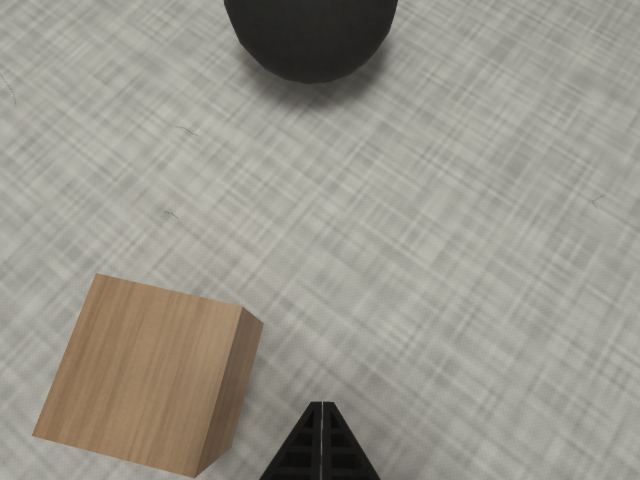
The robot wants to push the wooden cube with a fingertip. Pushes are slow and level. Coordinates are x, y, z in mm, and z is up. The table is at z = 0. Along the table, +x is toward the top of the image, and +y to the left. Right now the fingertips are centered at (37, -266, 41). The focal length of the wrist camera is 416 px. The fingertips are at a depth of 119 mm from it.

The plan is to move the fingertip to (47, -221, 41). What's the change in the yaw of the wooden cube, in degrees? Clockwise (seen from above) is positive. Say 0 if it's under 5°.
0

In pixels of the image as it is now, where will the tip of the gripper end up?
(169, 373)

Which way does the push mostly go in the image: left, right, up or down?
left

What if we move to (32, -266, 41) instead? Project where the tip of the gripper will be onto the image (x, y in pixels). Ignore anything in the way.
(322, 429)

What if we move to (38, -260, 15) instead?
(304, 401)

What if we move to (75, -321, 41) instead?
(499, 281)

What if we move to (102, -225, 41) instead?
(200, 201)

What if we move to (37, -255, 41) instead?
(284, 410)

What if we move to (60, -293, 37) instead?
(410, 332)
